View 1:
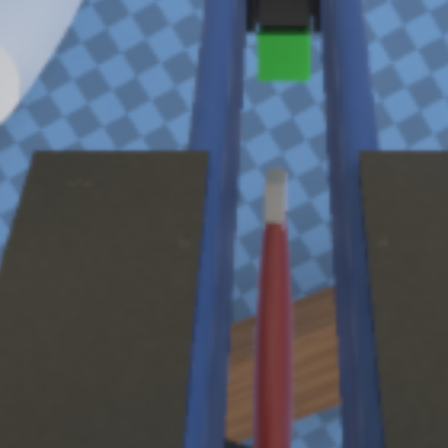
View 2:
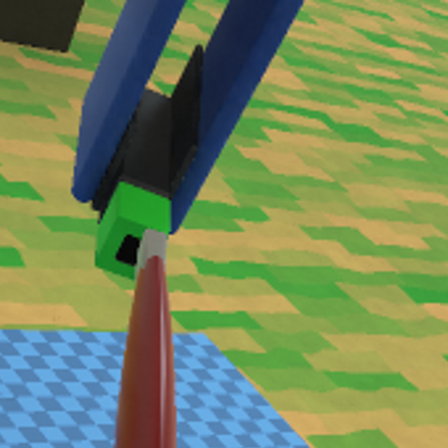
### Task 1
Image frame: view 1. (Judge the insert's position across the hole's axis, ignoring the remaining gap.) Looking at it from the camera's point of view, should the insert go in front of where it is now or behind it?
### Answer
behind
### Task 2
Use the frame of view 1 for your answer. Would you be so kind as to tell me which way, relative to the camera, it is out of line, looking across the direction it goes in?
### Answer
Toward the camera
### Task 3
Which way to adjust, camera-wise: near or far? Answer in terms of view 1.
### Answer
Far.
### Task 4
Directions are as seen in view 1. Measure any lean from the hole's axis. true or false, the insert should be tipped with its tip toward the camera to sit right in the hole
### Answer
true
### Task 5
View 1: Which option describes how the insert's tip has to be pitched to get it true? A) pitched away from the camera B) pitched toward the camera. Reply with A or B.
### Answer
B
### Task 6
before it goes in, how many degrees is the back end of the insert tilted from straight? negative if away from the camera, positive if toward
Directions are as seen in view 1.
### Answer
+2.8°
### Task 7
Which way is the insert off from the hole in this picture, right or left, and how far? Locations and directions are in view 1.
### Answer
Left, 1.1 mm
